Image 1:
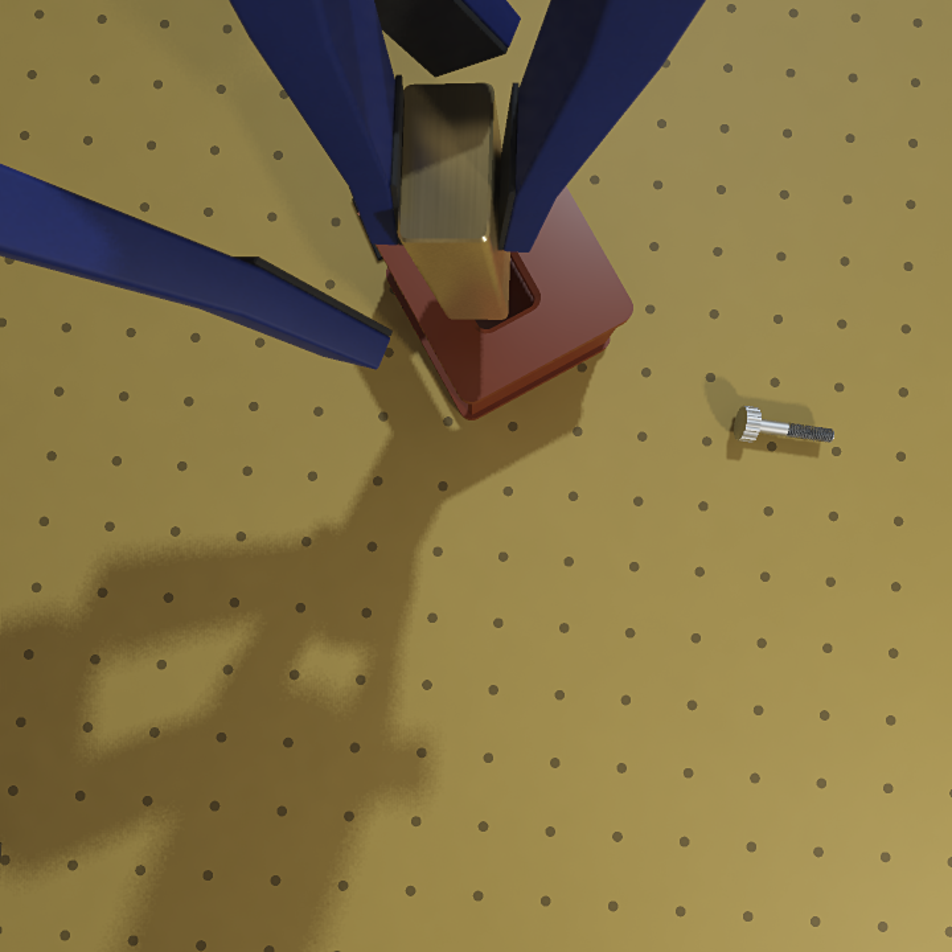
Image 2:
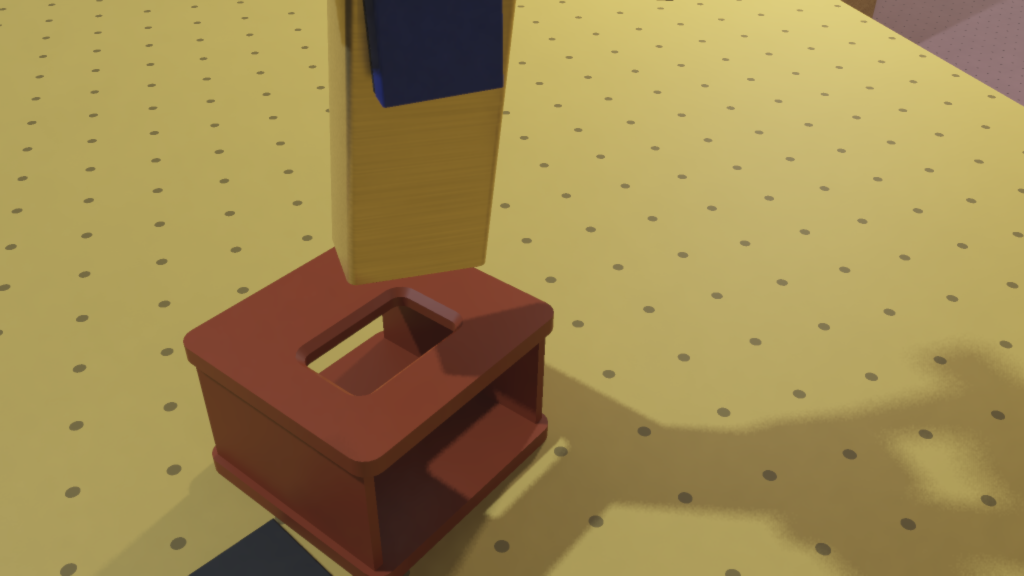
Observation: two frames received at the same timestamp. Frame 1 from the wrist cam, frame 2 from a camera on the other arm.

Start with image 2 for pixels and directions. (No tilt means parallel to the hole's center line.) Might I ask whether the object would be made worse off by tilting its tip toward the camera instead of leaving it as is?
No
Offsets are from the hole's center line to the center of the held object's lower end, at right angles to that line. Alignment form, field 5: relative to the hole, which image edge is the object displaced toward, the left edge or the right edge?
Right edge
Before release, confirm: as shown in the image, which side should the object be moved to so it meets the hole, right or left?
Left
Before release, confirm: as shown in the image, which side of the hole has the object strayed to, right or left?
Right
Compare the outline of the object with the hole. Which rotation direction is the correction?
Counterclockwise
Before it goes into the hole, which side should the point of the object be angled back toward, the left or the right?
It should be angled back toward the right.
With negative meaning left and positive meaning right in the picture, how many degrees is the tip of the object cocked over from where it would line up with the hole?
-5°
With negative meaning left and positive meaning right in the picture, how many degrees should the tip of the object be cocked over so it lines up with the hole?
5°
